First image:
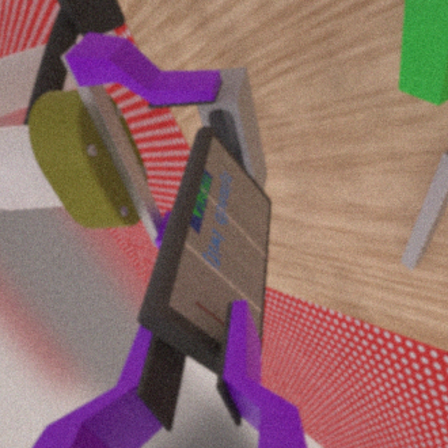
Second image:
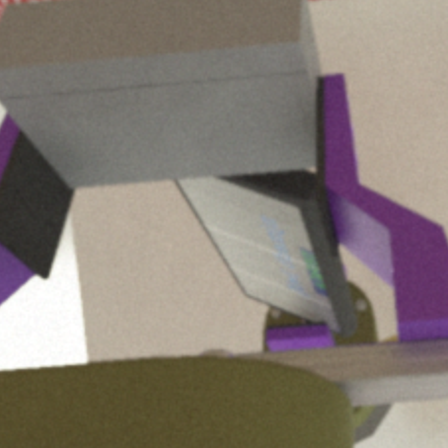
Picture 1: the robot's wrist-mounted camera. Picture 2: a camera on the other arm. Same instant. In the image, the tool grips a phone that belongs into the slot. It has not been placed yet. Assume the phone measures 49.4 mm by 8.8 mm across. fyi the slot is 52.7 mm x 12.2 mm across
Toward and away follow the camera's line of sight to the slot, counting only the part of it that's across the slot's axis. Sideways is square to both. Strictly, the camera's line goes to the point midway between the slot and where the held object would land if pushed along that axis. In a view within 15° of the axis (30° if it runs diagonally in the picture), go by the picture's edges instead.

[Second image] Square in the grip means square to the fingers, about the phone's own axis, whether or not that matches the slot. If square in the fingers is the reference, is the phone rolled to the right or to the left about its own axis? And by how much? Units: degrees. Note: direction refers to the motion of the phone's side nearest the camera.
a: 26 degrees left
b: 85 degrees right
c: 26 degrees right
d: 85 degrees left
a
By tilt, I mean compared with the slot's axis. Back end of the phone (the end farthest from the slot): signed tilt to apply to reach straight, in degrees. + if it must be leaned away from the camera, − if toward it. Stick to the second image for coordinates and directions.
-2°
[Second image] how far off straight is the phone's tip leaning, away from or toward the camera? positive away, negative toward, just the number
-2°
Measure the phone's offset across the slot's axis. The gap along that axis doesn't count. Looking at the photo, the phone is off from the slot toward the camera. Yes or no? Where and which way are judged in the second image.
No
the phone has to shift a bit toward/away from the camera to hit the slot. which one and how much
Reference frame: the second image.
toward, 3 mm
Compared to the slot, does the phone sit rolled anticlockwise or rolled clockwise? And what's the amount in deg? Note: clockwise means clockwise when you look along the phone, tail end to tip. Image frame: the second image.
anticlockwise, 26 degrees
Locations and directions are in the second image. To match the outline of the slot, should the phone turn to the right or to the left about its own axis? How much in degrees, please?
right, 26 degrees
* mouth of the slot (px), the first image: (232, 162)
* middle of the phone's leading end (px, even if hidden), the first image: (236, 170)
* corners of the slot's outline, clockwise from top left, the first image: (205, 110), (231, 108), (254, 205), (232, 206)
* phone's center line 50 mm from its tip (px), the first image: (225, 238)
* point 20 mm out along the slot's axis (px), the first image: (226, 184)
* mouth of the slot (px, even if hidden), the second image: (204, 144)
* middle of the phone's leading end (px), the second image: (232, 159)
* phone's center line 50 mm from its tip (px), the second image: (270, 243)
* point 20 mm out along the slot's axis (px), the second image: (225, 190)
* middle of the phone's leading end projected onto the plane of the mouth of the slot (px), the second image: (219, 127)
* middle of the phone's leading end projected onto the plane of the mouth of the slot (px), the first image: (240, 155)
